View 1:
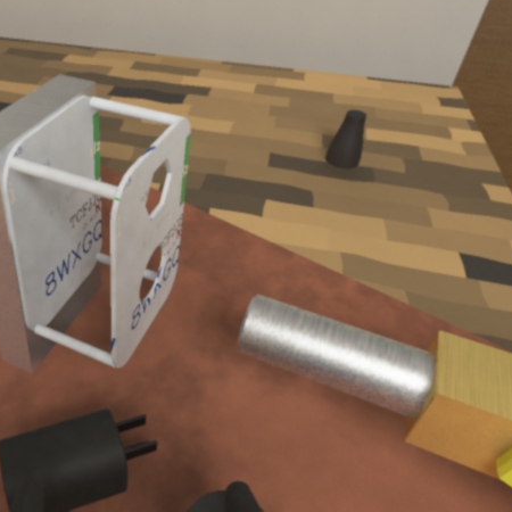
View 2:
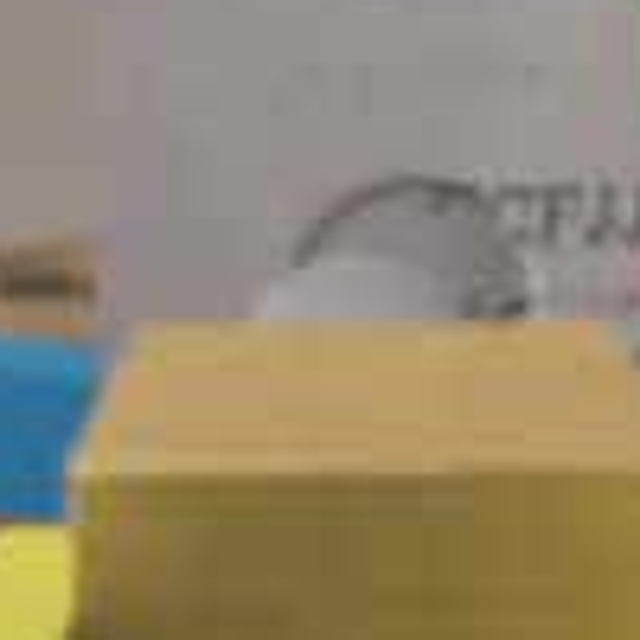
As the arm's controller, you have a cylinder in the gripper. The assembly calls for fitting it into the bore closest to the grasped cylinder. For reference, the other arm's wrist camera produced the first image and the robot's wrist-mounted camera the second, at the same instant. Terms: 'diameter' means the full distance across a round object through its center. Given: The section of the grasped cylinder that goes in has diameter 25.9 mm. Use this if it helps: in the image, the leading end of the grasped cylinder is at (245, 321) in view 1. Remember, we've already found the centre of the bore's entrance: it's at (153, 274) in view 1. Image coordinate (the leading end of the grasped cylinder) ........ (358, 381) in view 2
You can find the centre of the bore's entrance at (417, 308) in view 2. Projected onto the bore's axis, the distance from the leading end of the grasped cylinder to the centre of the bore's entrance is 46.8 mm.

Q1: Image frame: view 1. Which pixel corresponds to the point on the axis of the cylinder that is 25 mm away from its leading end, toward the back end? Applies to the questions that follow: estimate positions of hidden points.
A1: (304, 343)

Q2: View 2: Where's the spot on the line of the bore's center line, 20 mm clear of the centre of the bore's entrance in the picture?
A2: (424, 332)

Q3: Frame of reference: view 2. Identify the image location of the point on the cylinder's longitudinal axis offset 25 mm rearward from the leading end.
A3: (362, 427)

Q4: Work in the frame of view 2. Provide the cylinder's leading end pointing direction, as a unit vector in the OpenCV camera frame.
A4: [0.00, -0.25, 0.97]

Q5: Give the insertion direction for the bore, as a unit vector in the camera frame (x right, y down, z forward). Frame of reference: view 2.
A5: [0.00, -0.25, 0.97]

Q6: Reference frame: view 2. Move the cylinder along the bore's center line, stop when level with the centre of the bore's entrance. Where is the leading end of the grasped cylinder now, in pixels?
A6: (353, 317)

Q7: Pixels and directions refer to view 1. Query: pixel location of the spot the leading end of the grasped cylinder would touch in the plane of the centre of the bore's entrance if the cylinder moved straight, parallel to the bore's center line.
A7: (146, 285)

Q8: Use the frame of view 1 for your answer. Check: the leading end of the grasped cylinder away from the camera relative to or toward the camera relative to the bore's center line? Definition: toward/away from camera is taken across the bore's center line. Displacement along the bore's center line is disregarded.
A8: toward

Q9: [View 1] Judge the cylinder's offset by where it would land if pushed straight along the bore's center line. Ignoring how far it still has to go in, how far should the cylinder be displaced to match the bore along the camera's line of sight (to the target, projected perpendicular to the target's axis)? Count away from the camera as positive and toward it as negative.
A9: +4.7 mm

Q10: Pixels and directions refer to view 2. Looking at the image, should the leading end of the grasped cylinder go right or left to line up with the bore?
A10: right

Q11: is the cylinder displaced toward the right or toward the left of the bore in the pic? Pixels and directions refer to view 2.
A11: toward the left
